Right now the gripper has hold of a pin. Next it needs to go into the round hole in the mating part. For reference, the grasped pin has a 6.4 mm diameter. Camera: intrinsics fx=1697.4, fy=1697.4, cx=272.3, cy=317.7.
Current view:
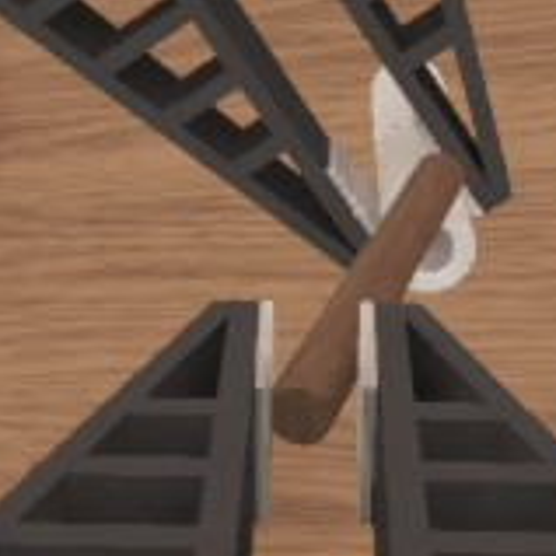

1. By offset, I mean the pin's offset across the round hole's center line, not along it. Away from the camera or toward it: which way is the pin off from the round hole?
toward
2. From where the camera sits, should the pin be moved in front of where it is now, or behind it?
behind
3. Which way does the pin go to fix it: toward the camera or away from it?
Away from the camera, 11.5 mm.
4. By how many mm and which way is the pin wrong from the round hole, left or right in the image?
2.8 mm right
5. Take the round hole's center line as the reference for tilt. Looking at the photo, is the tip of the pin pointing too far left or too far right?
It's pointing too far right.
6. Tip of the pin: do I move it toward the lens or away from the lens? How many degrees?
Toward the lens, 5°
